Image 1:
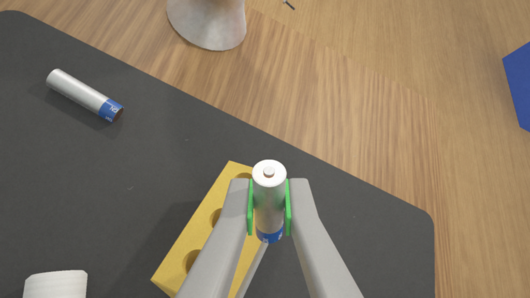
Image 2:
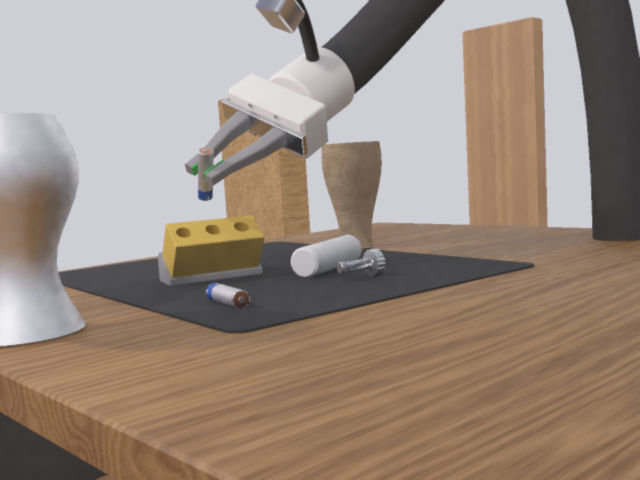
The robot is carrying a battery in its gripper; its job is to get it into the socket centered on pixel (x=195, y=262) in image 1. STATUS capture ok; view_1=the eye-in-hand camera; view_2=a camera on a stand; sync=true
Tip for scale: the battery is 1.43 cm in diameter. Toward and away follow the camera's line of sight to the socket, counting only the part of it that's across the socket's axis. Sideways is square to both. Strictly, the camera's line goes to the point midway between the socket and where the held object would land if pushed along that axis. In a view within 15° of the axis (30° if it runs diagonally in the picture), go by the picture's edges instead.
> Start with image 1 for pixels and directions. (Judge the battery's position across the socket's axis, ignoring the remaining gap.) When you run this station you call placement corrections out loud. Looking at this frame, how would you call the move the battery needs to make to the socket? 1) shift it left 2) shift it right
1

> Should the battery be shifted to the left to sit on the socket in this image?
Yes

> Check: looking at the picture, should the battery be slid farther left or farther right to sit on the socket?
Farther left

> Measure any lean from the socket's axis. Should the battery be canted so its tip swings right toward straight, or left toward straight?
Right

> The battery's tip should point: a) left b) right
b
